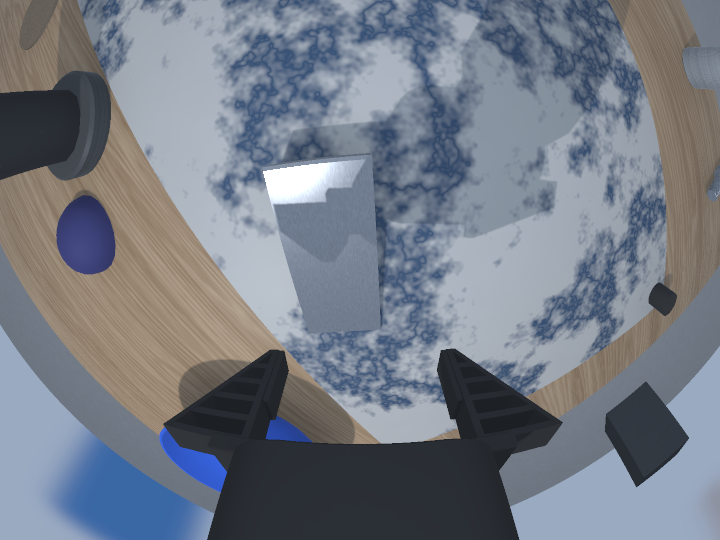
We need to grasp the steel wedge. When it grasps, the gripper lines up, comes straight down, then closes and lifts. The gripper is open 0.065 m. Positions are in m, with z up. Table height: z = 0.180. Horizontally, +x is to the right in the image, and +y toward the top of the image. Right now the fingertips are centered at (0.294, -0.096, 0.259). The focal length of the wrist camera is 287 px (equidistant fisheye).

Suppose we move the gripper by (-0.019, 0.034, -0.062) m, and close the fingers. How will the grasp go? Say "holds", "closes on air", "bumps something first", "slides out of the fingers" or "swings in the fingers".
holds

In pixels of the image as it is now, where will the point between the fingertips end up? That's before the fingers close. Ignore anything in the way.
(328, 237)

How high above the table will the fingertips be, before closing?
0.017 m
